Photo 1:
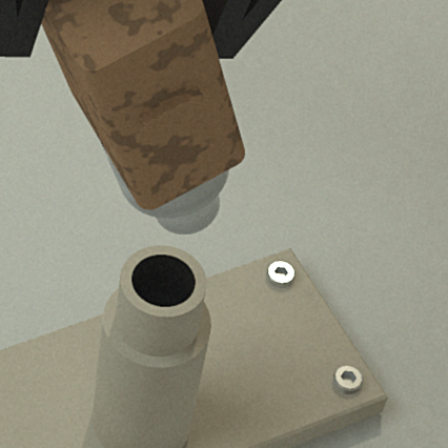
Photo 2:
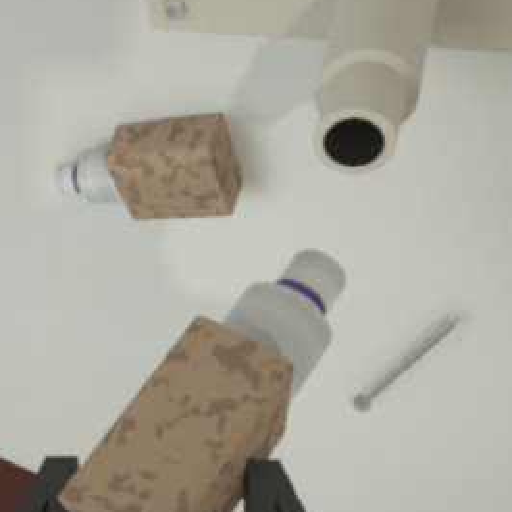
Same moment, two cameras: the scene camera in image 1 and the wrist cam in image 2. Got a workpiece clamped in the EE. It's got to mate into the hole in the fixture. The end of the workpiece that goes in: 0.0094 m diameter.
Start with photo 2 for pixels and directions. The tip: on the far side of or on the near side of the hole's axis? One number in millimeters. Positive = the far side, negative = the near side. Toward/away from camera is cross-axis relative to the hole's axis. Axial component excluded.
4.1

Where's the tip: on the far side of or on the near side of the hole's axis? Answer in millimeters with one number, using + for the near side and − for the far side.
-4.1

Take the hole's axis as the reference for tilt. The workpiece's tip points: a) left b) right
b

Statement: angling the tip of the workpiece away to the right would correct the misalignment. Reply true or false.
false
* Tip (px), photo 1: [187, 206]
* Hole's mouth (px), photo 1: [163, 280]
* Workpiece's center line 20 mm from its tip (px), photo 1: [159, 131]
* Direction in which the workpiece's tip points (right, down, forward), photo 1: [0.26, 0.51, 0.82]
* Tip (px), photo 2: [320, 271]
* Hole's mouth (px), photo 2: [353, 143]
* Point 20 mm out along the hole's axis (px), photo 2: [331, 235]
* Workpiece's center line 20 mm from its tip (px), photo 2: [253, 365]
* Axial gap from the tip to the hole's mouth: 23.9 mm
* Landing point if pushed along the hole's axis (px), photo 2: [346, 162]
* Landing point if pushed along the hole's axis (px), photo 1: [171, 301]

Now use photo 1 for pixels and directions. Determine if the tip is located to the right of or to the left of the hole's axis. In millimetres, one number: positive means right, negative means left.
1.7
